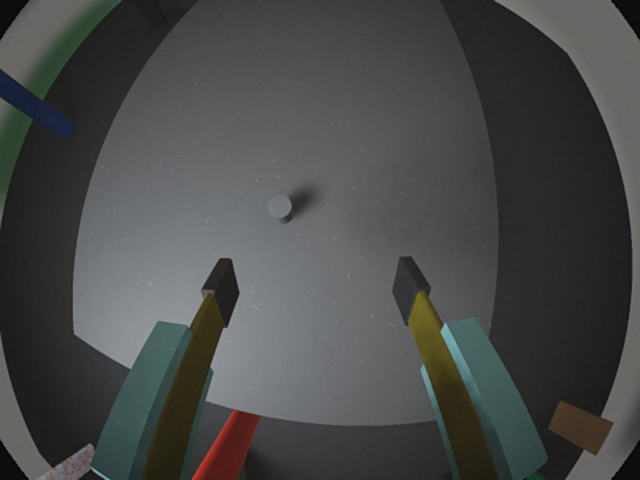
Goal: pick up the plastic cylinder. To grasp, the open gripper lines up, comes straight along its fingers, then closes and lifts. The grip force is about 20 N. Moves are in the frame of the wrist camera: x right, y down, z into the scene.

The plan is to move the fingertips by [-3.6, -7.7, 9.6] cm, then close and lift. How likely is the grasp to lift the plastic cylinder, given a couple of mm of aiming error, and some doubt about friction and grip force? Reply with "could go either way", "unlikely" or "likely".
unlikely
